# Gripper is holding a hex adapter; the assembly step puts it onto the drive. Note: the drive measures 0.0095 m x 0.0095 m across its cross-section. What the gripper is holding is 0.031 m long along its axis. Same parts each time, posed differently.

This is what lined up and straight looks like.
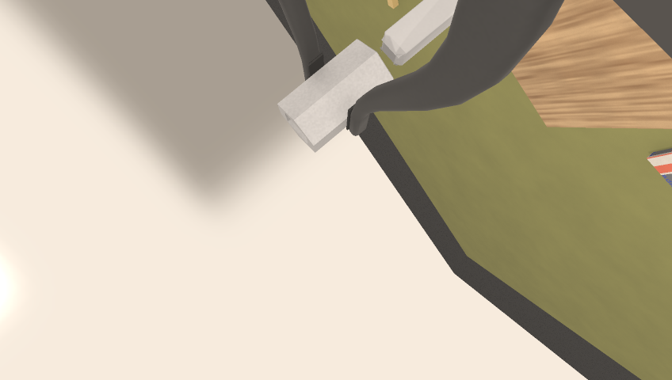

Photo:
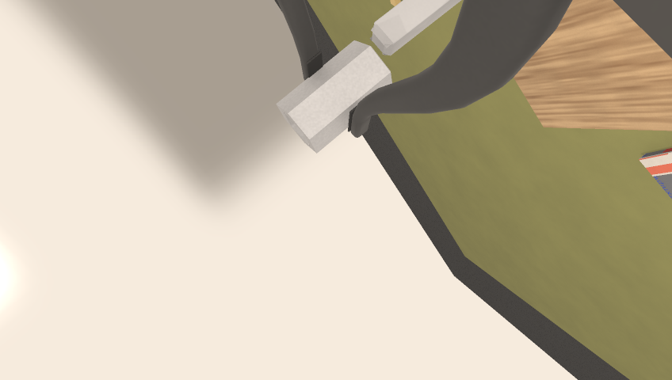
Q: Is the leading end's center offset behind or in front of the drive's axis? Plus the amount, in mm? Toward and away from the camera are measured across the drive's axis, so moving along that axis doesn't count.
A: In front, 7.4 mm
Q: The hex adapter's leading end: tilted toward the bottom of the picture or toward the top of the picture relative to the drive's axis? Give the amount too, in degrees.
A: Up, 1.5 degrees
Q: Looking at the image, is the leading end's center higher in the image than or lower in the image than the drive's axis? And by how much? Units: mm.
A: Lower, 4.6 mm
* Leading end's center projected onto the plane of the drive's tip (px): (393, 50)
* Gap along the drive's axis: 7.4 mm

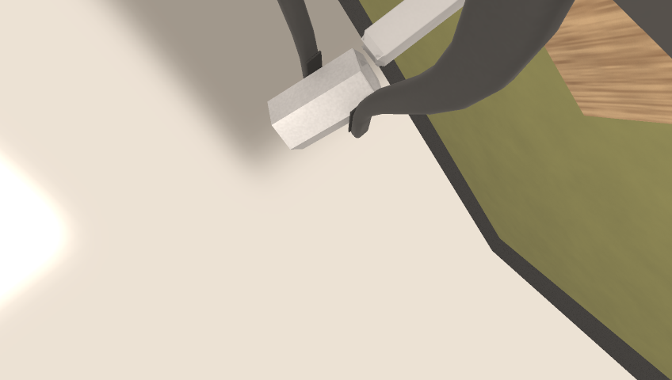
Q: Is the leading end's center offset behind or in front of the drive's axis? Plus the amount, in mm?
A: Behind, 2.0 mm
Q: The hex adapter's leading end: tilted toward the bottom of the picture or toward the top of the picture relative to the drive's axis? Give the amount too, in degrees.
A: Down, 6.0 degrees
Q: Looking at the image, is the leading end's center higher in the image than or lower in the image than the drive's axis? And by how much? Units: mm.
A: Lower, 5.2 mm
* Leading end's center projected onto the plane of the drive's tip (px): (378, 68)
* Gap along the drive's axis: 3.1 mm

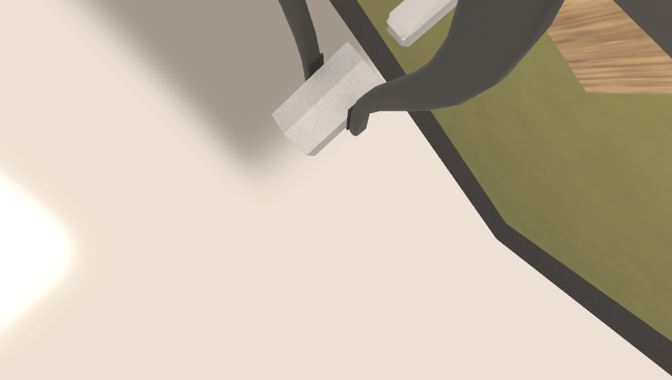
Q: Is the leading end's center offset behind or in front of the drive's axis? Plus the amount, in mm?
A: In front, 2.8 mm
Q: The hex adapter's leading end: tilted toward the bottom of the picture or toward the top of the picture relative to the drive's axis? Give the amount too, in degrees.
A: Up, 2.3 degrees
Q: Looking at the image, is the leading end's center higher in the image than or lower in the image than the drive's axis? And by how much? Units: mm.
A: Lower, 1.9 mm
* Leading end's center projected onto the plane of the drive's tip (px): (400, 38)
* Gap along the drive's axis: 12.3 mm

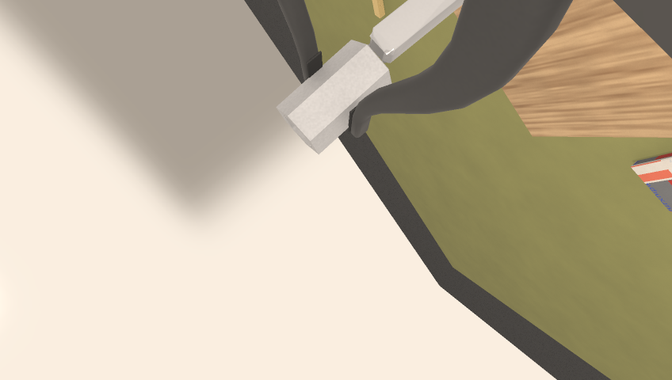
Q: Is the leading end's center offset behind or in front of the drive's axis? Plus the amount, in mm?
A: Behind, 2.5 mm
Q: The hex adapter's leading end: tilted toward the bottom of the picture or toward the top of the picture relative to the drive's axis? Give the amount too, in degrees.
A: Up, 3.1 degrees
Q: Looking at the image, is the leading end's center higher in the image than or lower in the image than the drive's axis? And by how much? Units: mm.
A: Lower, 2.3 mm
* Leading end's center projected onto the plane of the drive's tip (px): (379, 57)
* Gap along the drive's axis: 2.7 mm

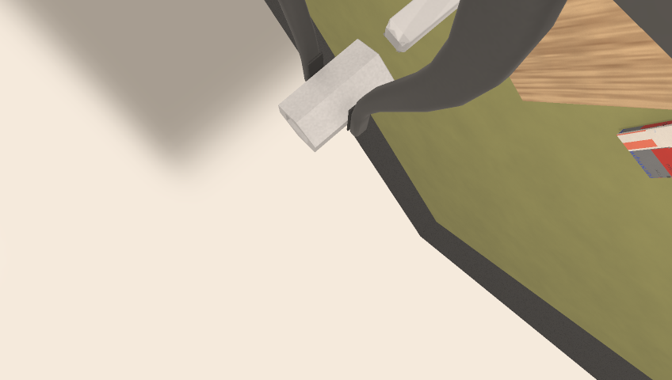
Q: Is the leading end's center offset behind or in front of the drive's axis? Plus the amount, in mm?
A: In front, 1.0 mm
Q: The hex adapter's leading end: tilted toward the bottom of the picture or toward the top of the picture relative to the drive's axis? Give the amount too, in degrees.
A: Up, 0.6 degrees
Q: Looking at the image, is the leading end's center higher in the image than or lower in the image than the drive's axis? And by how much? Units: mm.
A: Lower, 2.2 mm
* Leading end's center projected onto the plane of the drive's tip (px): (397, 44)
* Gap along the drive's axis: 9.7 mm

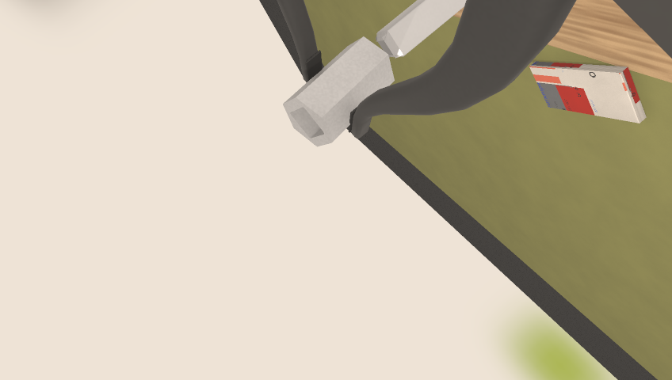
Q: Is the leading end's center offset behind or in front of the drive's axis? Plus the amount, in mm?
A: Behind, 1.2 mm
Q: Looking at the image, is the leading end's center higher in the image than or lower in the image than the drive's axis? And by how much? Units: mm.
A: Lower, 0.7 mm
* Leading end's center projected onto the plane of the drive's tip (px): (385, 50)
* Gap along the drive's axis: 5.9 mm

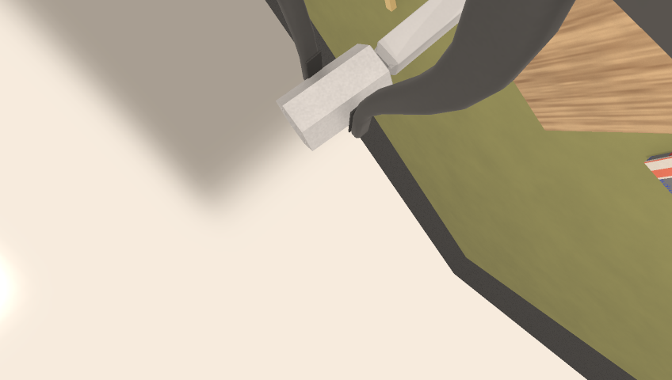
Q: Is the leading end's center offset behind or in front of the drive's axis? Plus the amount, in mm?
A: In front, 0.1 mm
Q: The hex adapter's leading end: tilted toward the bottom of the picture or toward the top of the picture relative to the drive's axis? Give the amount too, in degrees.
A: Down, 4.3 degrees
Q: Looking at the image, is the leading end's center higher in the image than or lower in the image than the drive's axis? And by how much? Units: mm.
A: Lower, 0.1 mm
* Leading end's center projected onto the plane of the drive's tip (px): (382, 63)
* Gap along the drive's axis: 2.1 mm
